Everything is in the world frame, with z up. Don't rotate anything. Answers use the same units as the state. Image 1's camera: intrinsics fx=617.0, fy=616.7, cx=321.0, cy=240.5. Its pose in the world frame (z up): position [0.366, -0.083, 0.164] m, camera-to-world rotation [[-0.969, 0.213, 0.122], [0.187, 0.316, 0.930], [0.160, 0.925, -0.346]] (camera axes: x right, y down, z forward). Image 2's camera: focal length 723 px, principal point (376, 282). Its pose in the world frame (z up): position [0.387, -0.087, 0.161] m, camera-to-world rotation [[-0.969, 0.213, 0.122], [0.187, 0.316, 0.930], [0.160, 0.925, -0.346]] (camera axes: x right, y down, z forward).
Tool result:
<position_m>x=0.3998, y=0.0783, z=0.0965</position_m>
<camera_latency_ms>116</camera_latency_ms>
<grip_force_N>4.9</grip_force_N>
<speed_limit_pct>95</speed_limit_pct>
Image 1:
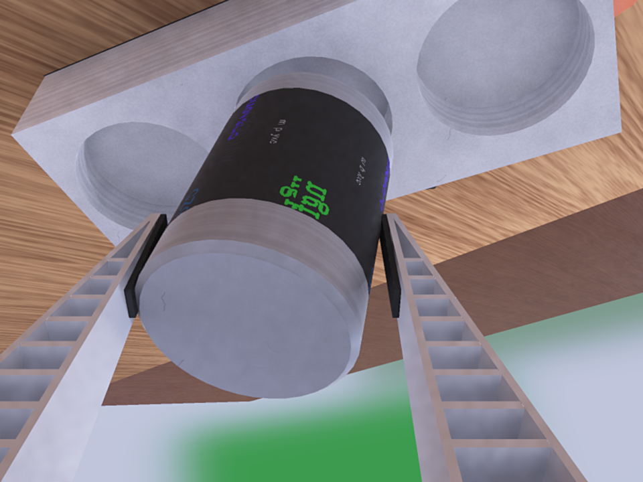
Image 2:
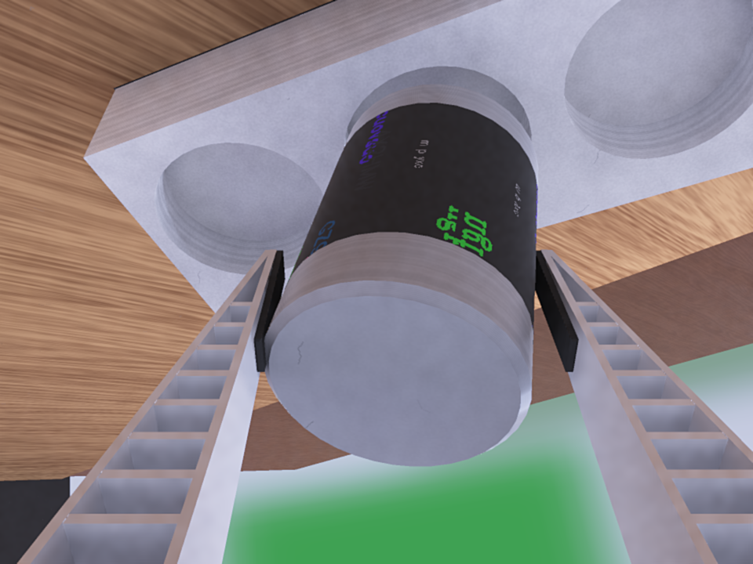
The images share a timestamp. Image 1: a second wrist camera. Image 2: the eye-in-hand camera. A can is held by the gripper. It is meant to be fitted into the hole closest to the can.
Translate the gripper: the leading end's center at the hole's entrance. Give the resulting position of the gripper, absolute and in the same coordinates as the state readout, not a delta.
x=0.3992, y=0.0866, z=0.0853
